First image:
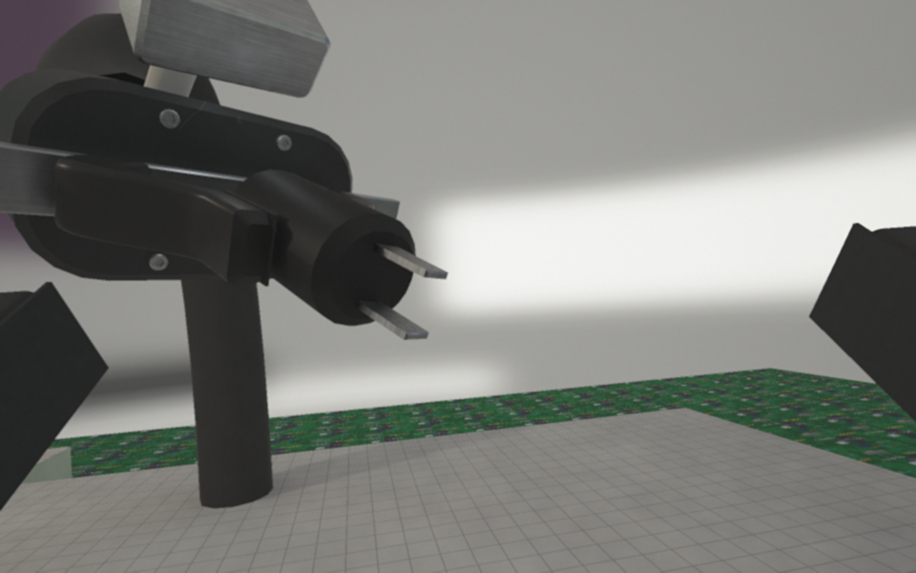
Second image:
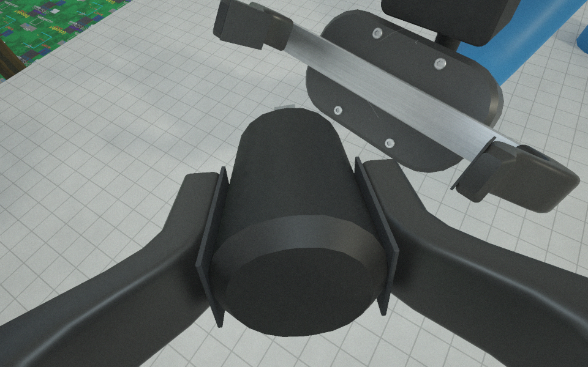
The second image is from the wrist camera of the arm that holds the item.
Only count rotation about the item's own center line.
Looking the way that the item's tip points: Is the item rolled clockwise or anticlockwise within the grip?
Anticlockwise
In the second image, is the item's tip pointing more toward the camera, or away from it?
Away
